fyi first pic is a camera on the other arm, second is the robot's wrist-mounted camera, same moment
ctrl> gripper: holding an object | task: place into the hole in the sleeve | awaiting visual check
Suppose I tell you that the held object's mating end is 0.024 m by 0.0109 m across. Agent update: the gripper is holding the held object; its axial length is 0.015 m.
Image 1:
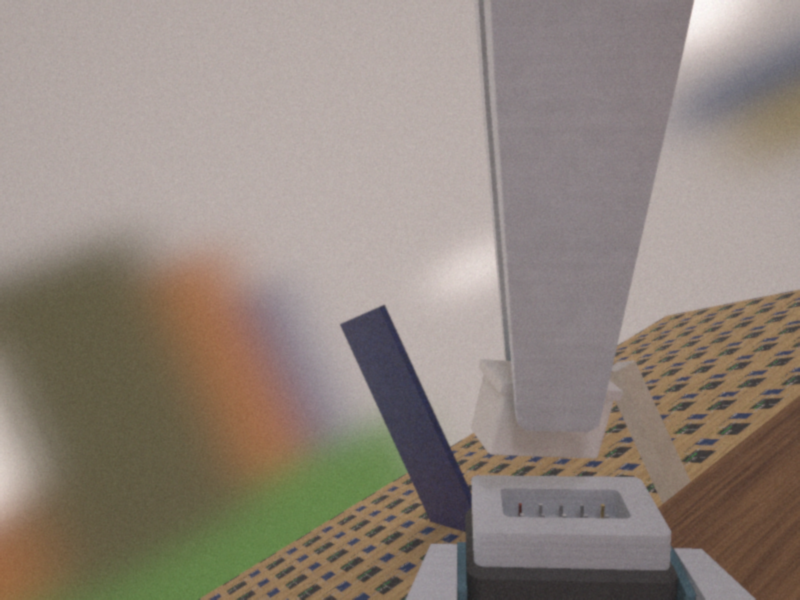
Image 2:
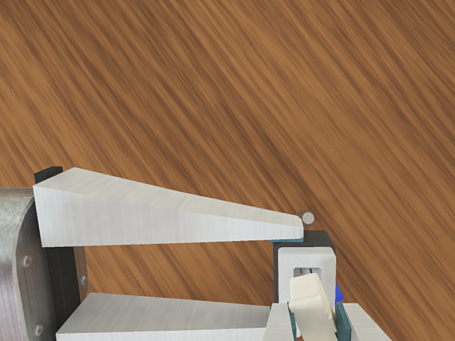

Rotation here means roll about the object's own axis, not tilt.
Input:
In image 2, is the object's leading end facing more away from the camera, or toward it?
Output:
away

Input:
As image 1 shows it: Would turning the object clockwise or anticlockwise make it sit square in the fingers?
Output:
clockwise
